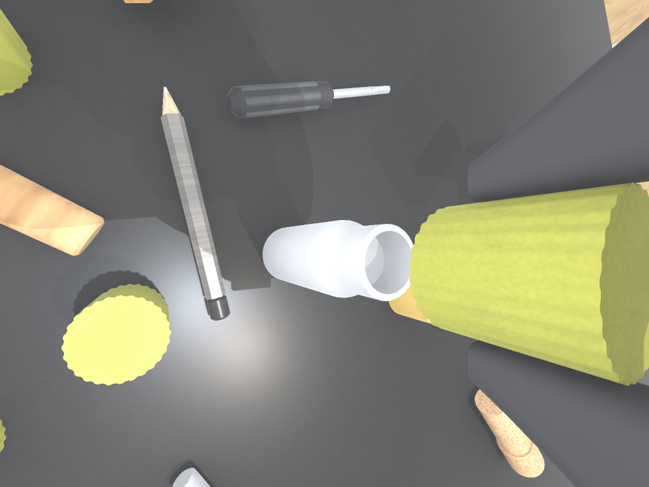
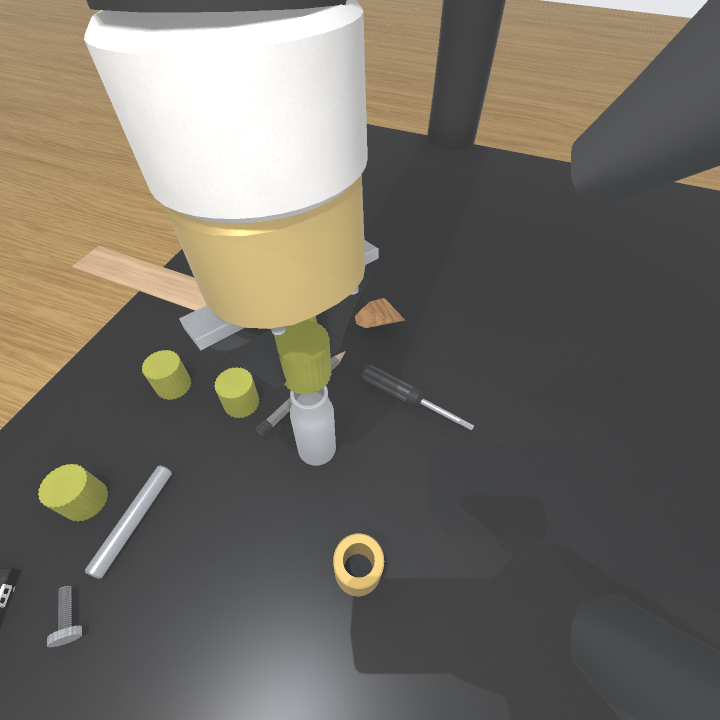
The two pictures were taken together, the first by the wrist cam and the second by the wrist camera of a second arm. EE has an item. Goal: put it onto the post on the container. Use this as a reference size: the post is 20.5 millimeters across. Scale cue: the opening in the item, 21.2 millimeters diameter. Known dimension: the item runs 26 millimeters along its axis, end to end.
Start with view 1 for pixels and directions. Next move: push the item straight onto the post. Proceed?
Yes. It's lined up and straight, so slide it straight on.
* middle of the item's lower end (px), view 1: (452, 267)
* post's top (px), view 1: (389, 262)
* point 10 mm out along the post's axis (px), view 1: (419, 265)
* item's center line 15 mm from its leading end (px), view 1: (534, 274)
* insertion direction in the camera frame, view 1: [-0.50, 0.00, 0.87]
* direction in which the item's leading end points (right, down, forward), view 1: [-0.50, 0.00, 0.87]
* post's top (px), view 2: (309, 392)
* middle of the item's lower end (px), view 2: (306, 373)
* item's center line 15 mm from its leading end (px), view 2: (303, 355)
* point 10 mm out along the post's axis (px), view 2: (307, 382)
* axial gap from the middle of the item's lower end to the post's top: 18 mm
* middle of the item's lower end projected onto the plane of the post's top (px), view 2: (309, 392)
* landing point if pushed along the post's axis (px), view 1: (390, 262)
